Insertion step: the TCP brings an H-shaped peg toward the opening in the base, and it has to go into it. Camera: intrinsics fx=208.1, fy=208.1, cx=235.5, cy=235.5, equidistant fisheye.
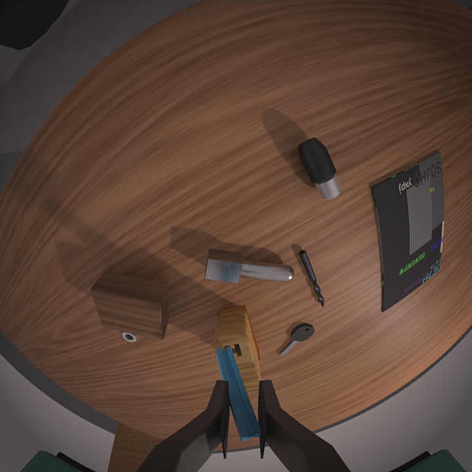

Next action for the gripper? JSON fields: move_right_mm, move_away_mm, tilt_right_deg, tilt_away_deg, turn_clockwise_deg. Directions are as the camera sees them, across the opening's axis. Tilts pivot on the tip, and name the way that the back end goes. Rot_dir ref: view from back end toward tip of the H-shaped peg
{"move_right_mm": 5.6, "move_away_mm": 0.5, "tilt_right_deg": -17, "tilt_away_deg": -14, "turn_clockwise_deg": -13}
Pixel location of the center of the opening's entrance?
(232, 351)
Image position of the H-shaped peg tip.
(223, 351)
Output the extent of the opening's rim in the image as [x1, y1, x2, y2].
[224, 344, 241, 357]
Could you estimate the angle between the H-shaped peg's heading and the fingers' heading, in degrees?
23.6
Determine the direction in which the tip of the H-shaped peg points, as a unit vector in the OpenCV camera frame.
[-0.25, -0.32, 0.91]
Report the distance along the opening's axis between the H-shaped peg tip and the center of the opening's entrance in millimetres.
2.3 mm
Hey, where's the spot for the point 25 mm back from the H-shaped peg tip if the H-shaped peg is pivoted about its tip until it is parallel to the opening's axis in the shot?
(219, 379)
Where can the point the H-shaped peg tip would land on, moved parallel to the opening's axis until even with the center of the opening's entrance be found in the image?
(223, 349)
